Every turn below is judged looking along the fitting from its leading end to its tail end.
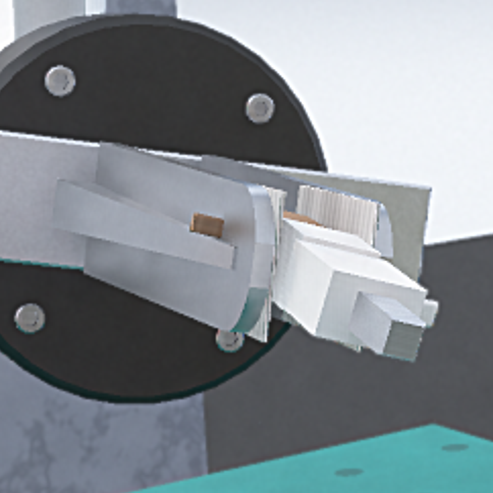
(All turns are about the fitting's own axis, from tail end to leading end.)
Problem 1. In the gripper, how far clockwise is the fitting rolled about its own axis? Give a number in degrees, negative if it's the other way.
7
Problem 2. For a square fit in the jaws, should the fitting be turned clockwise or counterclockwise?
Counterclockwise
